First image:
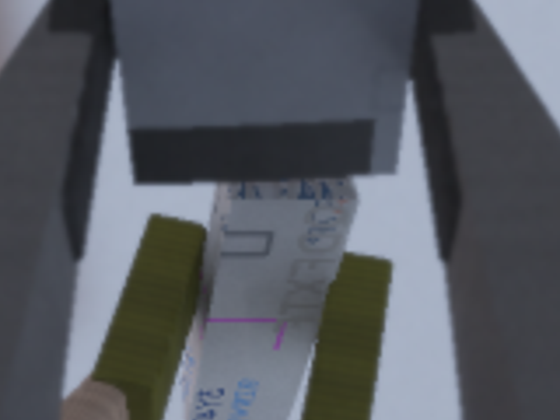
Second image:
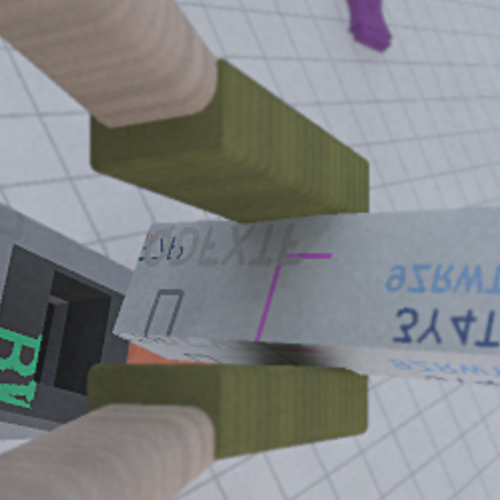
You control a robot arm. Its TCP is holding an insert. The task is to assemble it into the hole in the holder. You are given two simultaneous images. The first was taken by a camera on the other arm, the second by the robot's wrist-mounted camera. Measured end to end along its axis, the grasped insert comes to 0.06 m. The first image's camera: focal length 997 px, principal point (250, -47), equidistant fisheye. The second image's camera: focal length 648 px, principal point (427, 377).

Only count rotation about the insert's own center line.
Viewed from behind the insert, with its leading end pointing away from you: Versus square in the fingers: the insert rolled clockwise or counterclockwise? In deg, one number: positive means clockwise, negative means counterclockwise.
+19

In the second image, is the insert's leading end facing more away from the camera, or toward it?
away
